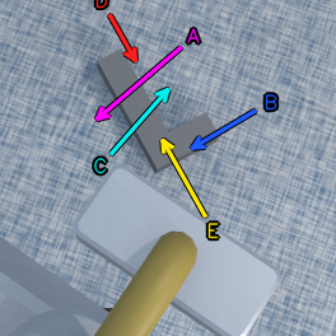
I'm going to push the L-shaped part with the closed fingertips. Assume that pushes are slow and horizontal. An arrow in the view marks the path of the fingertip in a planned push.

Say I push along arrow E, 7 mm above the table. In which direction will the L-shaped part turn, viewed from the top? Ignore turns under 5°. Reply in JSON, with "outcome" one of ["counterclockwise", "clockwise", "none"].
{"outcome": "none"}
